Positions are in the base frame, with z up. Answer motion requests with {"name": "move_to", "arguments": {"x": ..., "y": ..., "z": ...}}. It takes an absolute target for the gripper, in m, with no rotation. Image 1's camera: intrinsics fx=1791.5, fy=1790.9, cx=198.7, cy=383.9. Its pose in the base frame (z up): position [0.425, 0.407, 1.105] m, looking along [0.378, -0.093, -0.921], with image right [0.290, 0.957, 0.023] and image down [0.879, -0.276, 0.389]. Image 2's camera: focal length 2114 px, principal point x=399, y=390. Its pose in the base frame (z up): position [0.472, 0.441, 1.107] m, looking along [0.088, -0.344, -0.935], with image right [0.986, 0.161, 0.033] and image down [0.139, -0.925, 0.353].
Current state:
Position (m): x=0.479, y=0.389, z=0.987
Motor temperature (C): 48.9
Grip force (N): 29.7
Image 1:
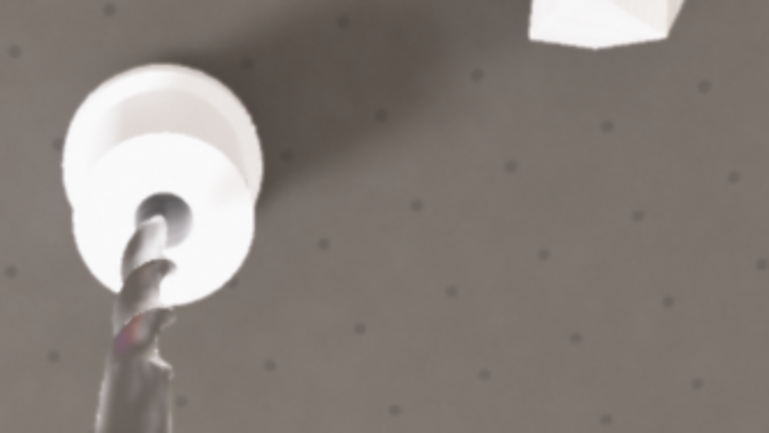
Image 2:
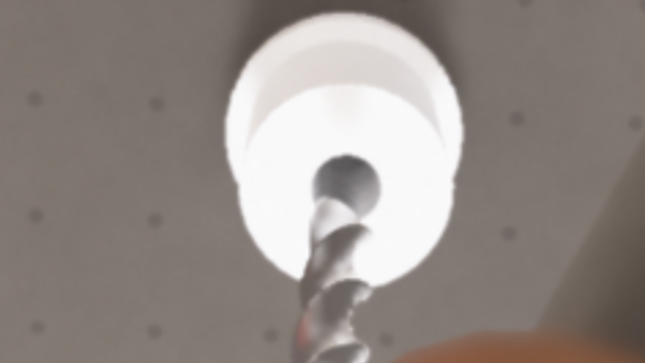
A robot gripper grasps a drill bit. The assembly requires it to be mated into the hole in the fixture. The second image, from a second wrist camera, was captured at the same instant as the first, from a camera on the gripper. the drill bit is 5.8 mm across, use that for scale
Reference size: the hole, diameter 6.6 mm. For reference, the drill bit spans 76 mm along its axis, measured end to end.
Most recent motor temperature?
48.9 C

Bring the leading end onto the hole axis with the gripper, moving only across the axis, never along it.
{"name": "move_to", "arguments": {"x": 0.479, "y": 0.390, "z": 0.987}}
